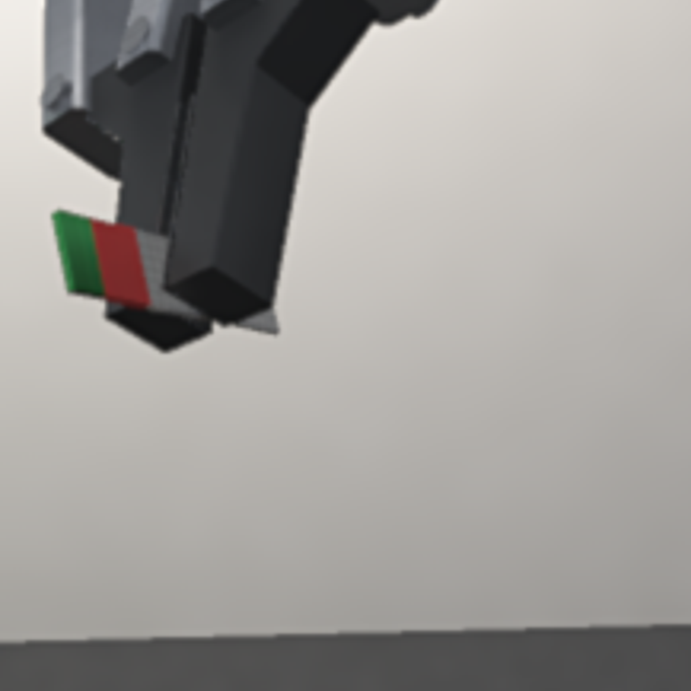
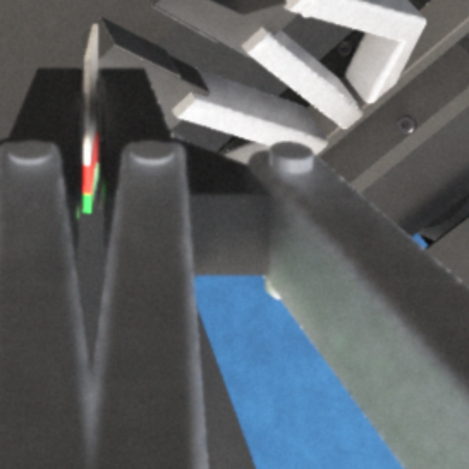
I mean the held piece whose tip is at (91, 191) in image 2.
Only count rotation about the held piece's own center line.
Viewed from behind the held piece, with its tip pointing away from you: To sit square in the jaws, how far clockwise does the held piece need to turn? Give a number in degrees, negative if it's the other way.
-8

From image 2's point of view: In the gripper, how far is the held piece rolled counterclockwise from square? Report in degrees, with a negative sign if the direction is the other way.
-8

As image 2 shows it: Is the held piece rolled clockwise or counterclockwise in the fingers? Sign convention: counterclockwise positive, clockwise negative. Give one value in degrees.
-8

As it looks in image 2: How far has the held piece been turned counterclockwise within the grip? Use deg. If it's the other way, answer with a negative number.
-8
